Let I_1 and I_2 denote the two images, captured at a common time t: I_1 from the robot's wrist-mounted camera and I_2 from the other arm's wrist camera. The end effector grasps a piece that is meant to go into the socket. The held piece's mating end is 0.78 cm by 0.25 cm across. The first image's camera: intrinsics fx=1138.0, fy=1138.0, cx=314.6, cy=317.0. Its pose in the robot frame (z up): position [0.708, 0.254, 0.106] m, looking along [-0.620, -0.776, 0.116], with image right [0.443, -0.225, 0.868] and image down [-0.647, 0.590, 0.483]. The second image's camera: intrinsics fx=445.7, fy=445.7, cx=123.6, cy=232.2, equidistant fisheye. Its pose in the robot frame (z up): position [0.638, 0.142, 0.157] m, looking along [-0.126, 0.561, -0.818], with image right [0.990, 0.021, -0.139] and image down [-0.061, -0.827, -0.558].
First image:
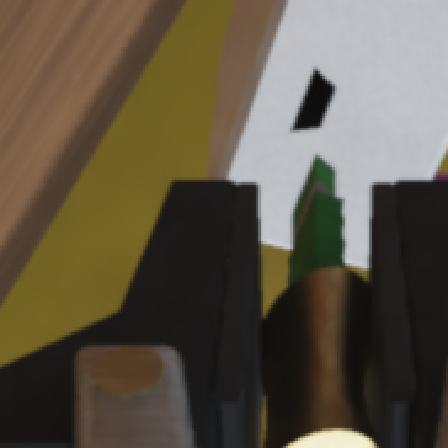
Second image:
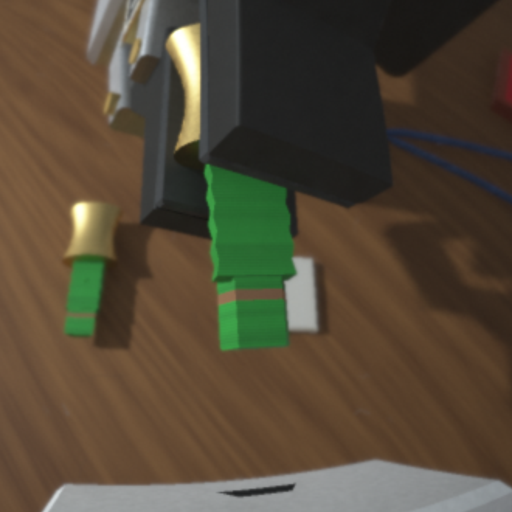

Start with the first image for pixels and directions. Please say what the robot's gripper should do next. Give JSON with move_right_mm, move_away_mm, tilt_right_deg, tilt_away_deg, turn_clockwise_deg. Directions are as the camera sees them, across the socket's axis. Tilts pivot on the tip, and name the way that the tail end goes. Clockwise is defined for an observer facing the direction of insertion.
{"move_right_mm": 0.0, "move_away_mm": 0.1, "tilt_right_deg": 0, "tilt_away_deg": 0, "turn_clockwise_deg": 0}
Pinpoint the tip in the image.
(315, 184)
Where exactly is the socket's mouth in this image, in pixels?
(315, 104)
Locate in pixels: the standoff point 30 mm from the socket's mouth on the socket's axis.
(315, 282)
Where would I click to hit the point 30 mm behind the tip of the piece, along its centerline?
(315, 402)
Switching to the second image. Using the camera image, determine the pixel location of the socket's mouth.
(261, 491)
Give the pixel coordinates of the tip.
(259, 347)
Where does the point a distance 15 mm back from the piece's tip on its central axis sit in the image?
(248, 212)
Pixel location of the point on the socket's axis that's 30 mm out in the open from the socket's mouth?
(247, 213)
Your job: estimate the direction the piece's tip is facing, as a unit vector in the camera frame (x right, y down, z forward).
[0.00, 0.94, -0.34]
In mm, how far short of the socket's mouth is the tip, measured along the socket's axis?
15 mm
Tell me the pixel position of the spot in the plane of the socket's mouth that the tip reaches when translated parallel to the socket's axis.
(262, 491)
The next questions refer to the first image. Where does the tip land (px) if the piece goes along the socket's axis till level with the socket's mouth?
(315, 103)
